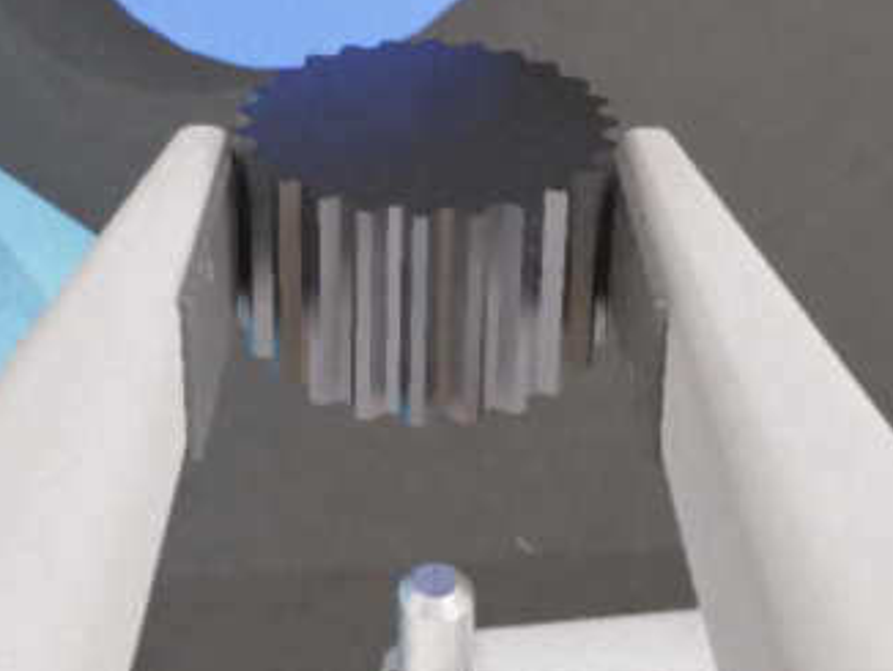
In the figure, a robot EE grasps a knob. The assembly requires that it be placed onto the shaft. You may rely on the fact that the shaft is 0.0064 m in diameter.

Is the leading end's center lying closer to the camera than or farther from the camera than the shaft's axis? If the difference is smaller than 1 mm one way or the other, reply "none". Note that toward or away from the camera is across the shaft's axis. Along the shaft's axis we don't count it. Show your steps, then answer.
Leading end at [423, 301], shaft at [435, 580]
Gap along the axis ≈ 24.9 mm
Pushed straight on, it lands at [421, 543]
Its miss has a component of 36.9 px farther from the camera
Scale that way ≈ 8.86 px/mm
Offset = 36.9 / 8.86 = 4.2 mm
Final answer: Farther
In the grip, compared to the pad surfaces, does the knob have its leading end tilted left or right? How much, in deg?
Left, 1°
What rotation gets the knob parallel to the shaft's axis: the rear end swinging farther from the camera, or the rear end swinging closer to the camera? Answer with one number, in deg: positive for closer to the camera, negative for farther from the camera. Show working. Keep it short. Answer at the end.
If it were straight, the knob would be seen about 56° from end-on
It's seen about 56° from end-on
Its rear end leans 56 - 56 = 0°
Final answer: 0
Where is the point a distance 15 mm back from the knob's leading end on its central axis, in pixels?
[426, 141]
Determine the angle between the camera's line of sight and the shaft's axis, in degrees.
46°
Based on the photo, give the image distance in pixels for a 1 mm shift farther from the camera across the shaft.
9.2
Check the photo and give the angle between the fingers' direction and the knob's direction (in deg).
90°
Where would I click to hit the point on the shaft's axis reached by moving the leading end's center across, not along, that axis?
[438, 332]
